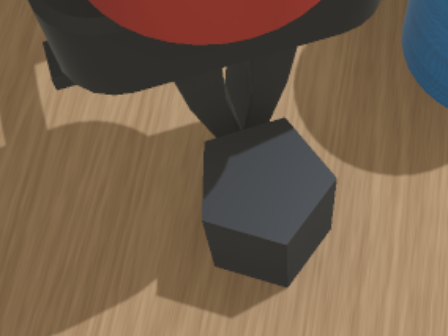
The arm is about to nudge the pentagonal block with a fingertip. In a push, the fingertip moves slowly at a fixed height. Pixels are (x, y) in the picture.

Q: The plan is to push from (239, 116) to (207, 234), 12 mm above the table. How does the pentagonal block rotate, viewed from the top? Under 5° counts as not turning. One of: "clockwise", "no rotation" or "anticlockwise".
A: anticlockwise
